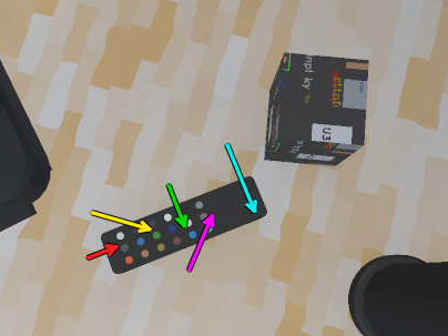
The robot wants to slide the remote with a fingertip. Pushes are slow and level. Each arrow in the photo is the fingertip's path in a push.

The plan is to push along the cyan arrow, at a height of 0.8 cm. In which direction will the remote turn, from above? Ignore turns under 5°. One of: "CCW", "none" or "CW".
CW
